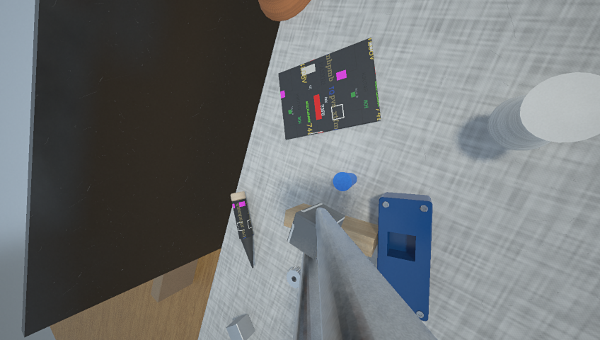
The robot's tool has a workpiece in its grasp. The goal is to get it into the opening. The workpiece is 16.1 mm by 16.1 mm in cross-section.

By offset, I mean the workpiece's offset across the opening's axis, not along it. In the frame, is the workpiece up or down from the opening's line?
It's up from the line in the frame.
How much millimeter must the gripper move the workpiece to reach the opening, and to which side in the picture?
34 mm to the right
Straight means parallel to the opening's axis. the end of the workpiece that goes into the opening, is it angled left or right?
right
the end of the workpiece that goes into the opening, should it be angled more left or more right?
left
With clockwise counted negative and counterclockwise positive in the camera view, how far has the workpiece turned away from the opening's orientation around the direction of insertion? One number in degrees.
-19°
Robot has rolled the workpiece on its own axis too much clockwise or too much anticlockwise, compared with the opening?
clockwise
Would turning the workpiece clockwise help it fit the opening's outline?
No.
